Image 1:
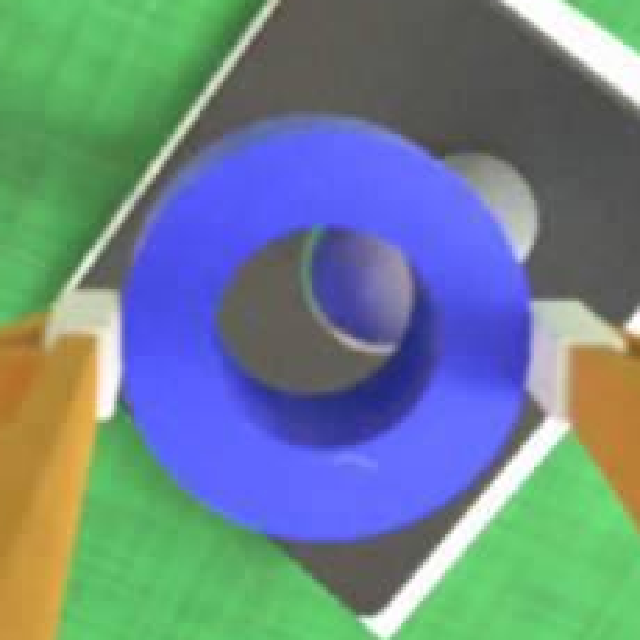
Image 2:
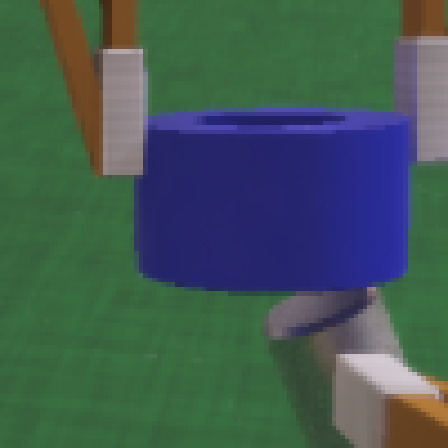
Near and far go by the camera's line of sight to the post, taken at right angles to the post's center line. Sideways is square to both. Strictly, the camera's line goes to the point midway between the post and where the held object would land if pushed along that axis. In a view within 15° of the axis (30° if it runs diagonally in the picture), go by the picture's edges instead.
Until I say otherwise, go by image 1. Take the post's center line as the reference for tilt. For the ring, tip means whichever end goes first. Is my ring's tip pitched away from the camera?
Yes.
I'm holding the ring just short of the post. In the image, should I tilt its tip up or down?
Down
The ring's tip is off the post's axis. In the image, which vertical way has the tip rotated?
Up
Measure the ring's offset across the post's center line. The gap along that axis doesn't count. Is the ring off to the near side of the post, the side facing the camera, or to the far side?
far
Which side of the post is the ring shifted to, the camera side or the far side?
The far side, 4.6 mm.
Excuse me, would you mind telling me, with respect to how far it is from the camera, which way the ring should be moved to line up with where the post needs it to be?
Nearer the camera
